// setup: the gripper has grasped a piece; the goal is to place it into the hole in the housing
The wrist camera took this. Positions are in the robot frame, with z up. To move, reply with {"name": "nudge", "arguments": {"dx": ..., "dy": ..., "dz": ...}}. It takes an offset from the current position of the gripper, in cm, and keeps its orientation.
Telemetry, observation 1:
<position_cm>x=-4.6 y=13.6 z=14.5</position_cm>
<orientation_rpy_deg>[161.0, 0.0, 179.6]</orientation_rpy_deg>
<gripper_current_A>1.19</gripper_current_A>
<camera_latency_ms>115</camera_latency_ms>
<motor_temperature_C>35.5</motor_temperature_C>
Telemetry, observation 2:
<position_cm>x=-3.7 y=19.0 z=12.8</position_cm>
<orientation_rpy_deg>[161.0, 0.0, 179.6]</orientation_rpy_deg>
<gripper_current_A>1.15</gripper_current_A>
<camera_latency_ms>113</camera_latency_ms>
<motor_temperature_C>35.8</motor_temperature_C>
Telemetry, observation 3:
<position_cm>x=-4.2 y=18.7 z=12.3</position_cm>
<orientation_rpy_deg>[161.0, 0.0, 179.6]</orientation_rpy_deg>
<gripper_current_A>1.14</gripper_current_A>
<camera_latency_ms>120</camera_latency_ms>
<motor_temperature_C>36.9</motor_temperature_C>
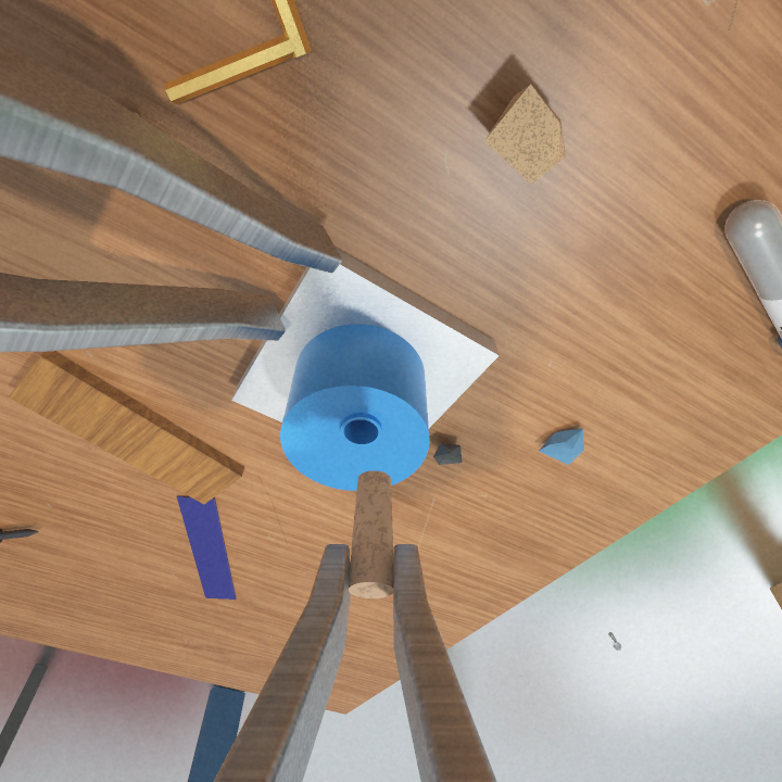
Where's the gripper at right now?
x=-4.2 y=18.7 z=12.3
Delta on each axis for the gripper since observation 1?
x=0.4 y=5.1 z=-2.2
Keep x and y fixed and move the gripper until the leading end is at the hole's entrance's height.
{"name": "nudge", "arguments": {"dx": 0.0, "dy": 0.0, "dz": -2.9}}
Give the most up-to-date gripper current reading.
1.14 A
